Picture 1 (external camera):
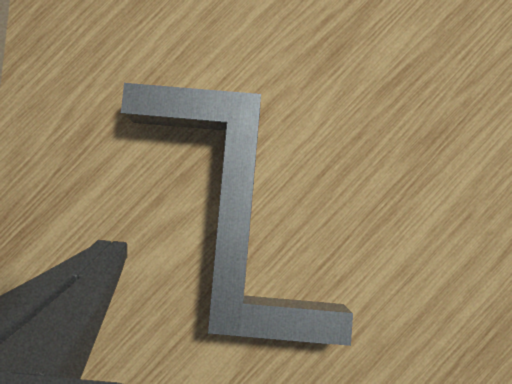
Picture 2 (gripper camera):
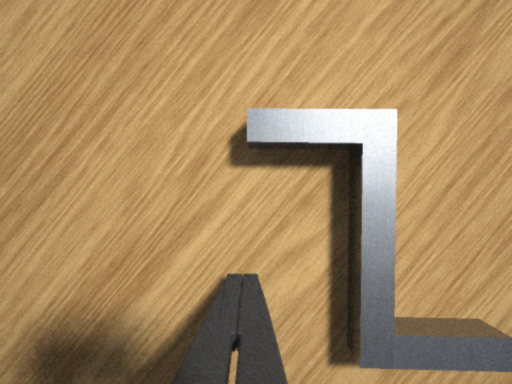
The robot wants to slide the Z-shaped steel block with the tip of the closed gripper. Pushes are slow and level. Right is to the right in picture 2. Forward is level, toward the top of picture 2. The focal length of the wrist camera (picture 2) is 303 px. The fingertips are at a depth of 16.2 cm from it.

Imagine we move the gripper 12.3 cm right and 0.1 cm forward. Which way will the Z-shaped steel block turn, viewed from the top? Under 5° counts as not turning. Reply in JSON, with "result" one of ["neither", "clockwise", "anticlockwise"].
{"result": "anticlockwise"}

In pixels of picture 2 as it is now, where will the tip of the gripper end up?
[476, 280]

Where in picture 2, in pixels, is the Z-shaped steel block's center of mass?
[370, 235]

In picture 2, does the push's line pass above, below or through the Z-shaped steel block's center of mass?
Below it

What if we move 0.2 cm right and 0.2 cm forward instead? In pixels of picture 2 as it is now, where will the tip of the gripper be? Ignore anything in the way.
[246, 277]

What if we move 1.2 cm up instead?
[241, 288]
